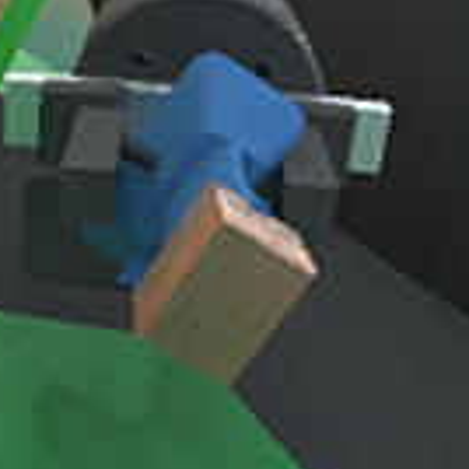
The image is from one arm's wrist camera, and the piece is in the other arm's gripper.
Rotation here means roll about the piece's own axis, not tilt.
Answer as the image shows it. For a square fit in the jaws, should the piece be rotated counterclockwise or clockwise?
Counterclockwise

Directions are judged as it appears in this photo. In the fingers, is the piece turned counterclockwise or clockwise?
Clockwise
